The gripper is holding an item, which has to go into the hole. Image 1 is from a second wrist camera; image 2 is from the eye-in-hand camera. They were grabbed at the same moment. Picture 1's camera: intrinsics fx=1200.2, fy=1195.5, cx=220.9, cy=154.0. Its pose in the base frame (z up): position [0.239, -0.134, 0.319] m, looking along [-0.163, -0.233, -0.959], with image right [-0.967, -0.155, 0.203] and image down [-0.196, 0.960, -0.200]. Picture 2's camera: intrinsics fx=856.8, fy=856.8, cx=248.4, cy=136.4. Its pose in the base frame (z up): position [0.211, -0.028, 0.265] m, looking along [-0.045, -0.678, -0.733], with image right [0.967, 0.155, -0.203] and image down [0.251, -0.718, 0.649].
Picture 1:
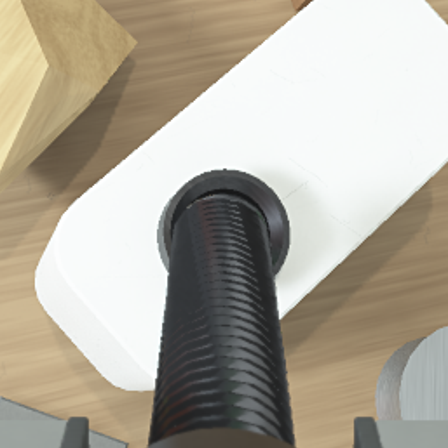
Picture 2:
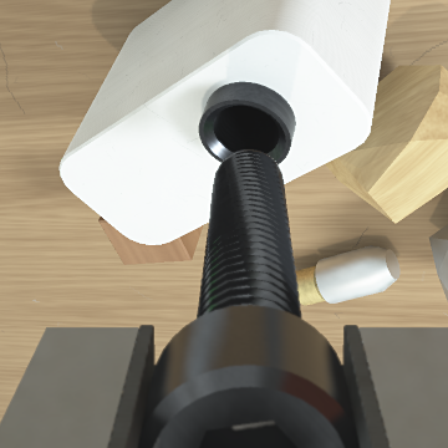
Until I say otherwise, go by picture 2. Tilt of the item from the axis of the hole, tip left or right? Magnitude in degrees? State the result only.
Left, 5°
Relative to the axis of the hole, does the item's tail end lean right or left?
Right
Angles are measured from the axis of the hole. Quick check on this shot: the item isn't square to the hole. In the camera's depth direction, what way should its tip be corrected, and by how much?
Toward the camera, 29°
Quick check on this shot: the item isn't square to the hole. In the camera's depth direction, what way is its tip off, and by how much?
Away from the camera, 29°
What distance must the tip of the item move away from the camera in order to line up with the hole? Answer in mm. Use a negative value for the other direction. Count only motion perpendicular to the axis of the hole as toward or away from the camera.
4.8
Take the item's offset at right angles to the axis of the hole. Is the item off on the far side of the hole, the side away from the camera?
No
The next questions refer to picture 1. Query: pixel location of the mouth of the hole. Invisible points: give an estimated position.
(227, 232)
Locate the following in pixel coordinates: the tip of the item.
(221, 238)
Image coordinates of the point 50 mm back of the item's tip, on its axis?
(221, 371)
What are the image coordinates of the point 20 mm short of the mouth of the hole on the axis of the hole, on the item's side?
(253, 215)
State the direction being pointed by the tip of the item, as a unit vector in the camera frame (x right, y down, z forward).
[0.00, -0.26, 0.97]
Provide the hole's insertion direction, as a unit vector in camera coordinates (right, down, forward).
[-0.20, 0.20, 0.96]
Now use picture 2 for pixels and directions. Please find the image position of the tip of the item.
(248, 181)
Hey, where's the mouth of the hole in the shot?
(244, 136)
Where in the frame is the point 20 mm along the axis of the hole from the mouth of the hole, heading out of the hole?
(226, 193)
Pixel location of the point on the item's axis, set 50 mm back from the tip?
(248, 272)
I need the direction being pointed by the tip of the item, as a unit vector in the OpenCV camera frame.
[0.00, -0.26, 0.97]
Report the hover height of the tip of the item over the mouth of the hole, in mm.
18.7 mm
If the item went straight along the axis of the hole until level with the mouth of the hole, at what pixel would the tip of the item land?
(264, 128)
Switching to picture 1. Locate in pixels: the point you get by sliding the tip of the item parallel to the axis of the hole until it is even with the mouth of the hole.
(199, 252)
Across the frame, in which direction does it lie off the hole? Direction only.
left
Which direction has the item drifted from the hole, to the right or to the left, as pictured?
It has drifted to the left.
